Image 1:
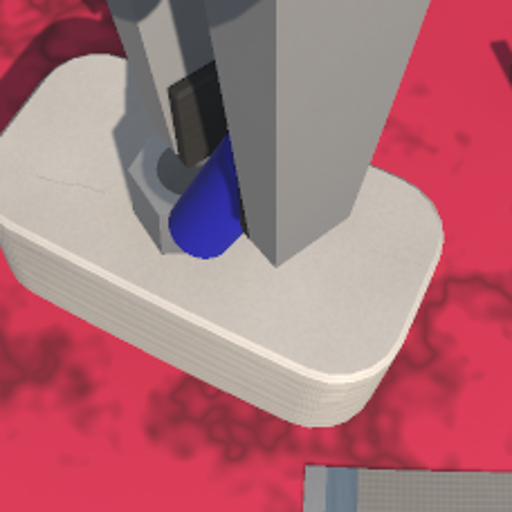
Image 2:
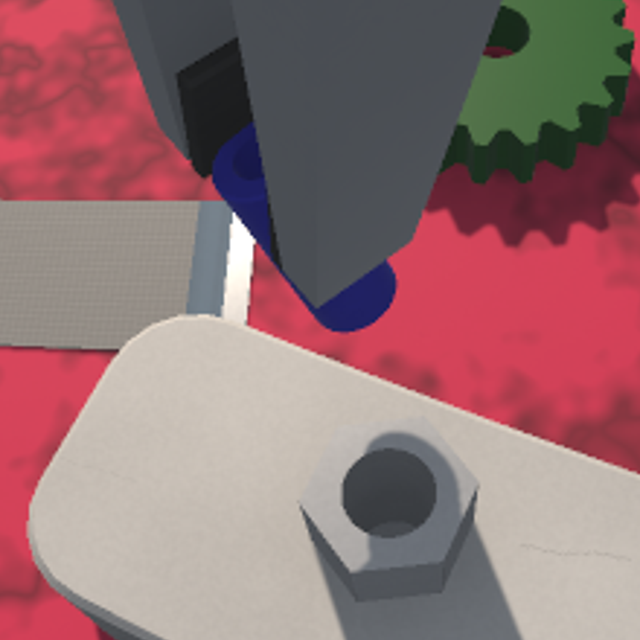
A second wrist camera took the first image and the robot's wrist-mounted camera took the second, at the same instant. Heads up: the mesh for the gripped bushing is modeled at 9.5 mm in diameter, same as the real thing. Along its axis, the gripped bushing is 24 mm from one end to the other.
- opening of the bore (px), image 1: [188, 168]
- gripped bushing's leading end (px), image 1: [201, 226]
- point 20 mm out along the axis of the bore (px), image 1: [187, 94]
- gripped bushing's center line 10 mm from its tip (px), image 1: [225, 198]
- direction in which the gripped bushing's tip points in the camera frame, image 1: [-0.34, 0.45, 0.83]
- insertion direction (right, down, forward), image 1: [-0.05, 0.55, 0.83]
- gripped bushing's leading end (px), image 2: [353, 292]
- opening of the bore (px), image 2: [388, 492]
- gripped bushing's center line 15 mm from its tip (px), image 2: [296, 210]
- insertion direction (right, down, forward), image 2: [0.11, 0.59, 0.80]
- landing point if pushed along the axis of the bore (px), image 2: [360, 348]
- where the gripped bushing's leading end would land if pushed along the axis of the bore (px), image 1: [201, 267]
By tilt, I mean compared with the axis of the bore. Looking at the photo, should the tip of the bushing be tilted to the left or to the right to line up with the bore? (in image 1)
To the right.
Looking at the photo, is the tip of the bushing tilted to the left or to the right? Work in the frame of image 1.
To the left.
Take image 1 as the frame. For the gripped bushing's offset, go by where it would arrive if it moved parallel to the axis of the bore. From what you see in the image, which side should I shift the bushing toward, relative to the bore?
The left
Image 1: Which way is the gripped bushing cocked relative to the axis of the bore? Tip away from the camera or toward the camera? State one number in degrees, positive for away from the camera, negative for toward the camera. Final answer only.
5.9
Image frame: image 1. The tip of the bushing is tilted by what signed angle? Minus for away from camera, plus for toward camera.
-5.9°
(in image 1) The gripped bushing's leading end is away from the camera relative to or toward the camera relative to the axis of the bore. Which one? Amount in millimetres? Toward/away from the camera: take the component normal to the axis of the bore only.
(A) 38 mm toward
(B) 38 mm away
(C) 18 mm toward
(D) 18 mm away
C
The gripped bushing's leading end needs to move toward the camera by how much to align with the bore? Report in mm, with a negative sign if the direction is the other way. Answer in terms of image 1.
-18
